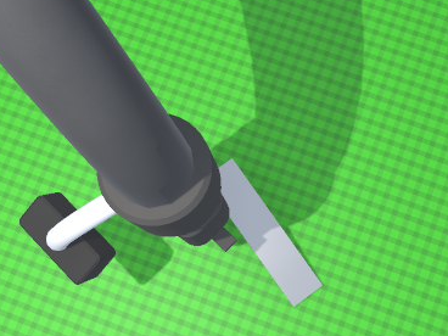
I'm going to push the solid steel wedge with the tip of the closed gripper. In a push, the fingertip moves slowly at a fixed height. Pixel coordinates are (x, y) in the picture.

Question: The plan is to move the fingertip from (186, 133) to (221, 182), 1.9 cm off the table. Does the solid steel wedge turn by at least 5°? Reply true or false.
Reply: false

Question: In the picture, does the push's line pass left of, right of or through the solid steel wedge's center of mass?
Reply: Through it

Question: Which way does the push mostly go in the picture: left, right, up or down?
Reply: down
